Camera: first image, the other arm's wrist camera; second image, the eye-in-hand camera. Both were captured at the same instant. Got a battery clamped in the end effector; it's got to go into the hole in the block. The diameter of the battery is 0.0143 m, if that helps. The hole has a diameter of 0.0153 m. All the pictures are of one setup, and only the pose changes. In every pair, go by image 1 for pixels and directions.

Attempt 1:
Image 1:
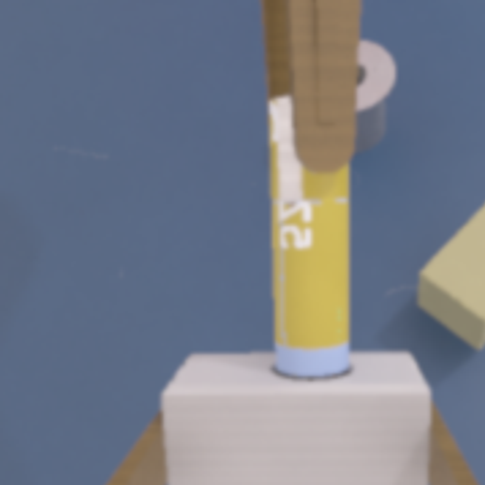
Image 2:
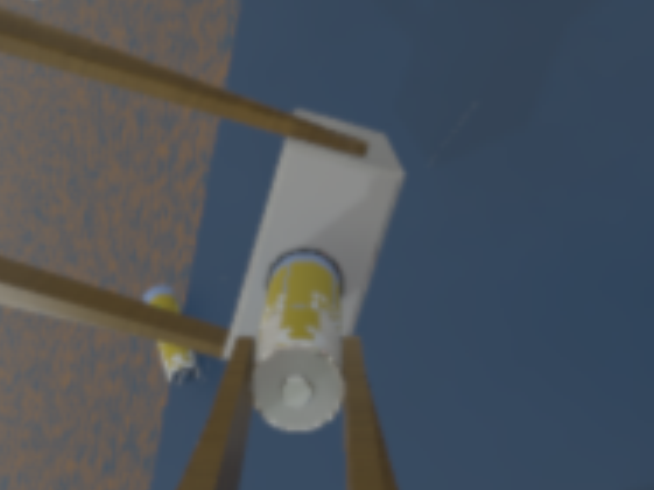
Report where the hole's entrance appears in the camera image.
(312, 368)

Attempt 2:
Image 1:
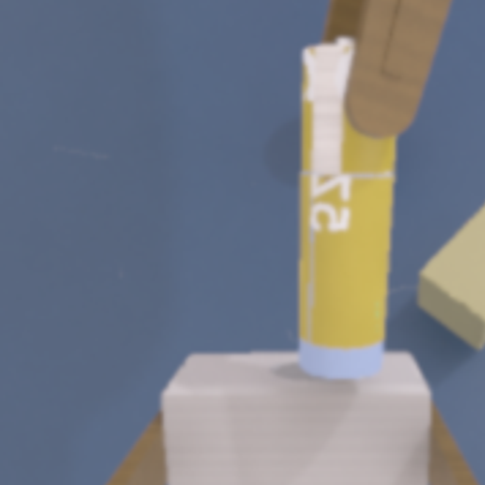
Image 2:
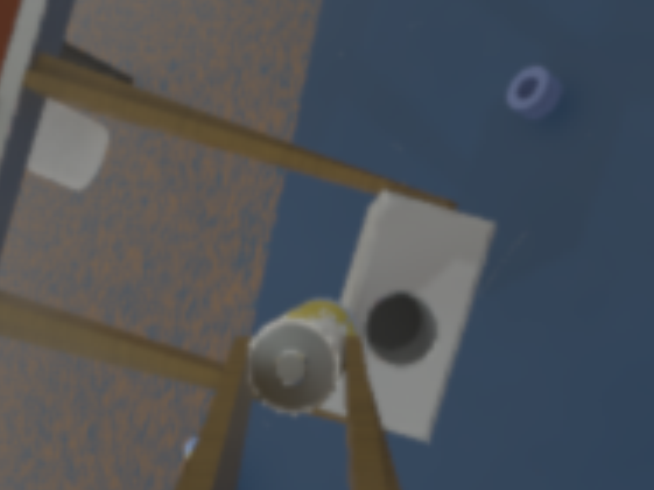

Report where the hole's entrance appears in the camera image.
(312, 368)

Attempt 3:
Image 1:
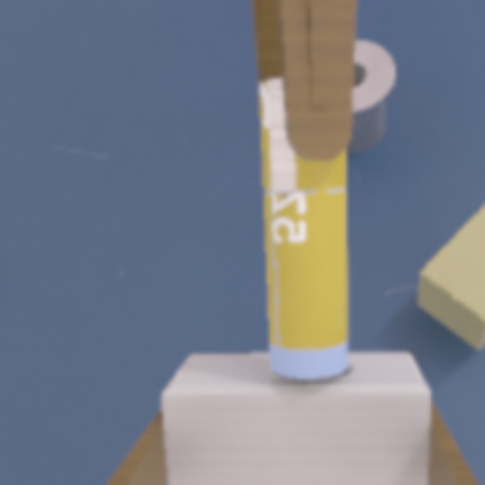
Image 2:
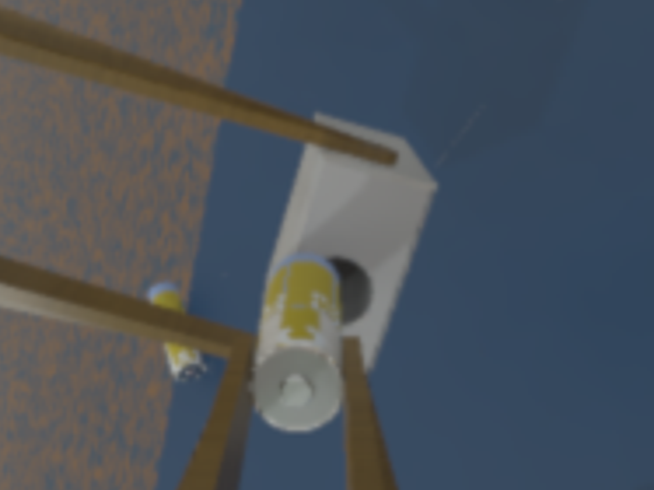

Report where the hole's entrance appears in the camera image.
(312, 368)

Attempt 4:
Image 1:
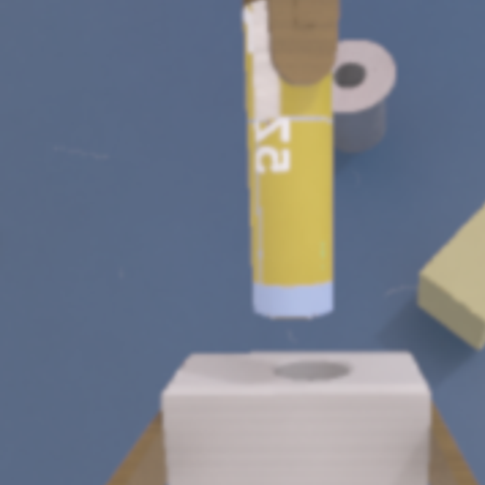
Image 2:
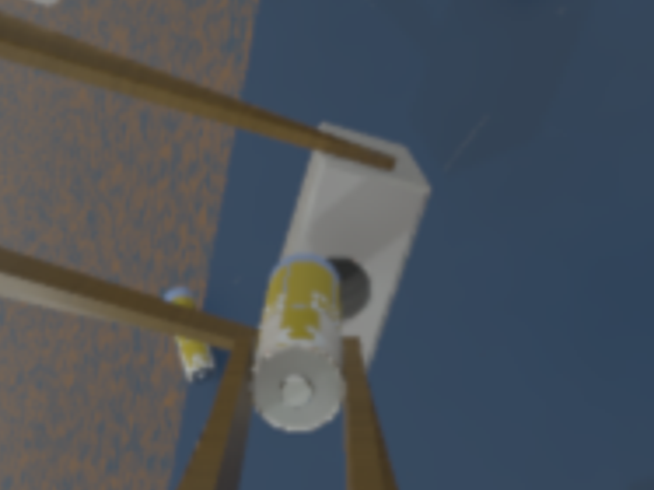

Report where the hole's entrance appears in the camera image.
(312, 368)

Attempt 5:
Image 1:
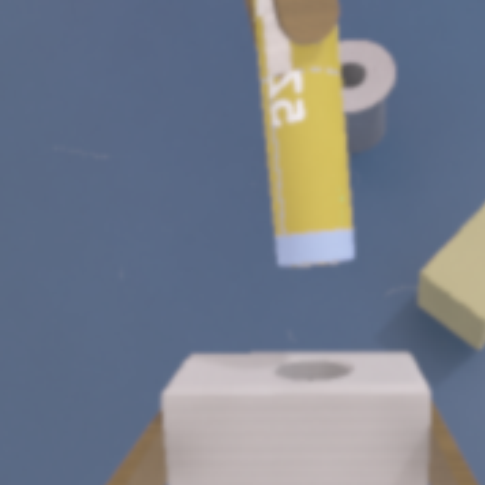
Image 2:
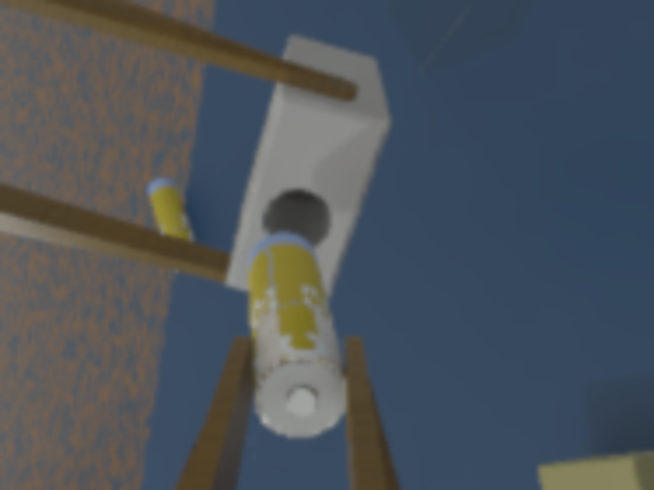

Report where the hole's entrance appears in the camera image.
(312, 368)
